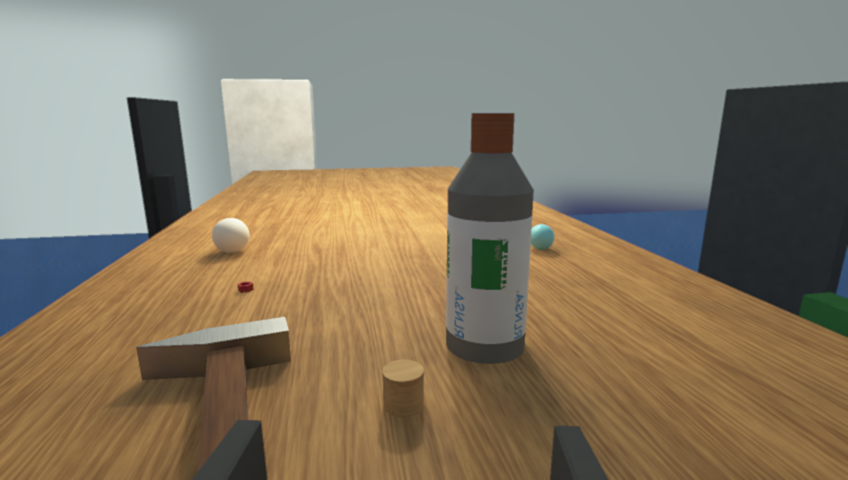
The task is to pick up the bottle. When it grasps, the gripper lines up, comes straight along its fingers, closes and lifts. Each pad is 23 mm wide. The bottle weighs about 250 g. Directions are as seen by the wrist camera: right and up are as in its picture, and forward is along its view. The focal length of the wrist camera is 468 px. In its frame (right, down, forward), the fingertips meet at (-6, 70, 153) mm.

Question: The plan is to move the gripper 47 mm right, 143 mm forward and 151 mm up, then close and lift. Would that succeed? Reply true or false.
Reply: false

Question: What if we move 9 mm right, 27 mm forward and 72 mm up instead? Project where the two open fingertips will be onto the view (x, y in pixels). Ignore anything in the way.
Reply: (312, 233) and (557, 234)
